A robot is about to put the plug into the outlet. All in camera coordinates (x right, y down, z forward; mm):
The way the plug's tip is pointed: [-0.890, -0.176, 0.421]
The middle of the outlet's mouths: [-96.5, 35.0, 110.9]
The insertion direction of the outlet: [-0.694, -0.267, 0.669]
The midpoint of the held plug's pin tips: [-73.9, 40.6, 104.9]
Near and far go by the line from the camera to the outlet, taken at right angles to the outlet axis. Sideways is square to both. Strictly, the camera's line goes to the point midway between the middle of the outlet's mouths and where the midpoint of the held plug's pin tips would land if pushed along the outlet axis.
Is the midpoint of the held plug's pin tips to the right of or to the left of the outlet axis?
right
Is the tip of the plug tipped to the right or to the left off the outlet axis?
left
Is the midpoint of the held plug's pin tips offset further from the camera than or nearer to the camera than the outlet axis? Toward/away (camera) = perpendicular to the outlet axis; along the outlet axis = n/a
further
